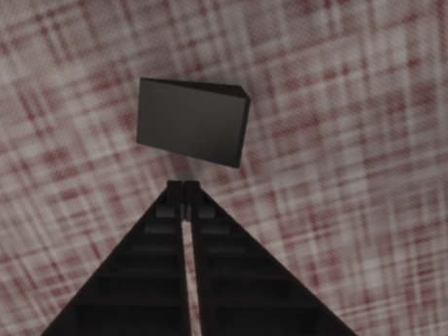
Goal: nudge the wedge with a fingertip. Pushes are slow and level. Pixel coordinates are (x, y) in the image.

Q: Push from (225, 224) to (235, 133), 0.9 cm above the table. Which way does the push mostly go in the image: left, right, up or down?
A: up

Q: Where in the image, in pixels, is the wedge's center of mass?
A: (200, 120)

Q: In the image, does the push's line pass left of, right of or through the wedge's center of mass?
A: Right of it

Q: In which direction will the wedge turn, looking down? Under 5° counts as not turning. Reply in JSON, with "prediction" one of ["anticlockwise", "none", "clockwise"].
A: {"prediction": "anticlockwise"}
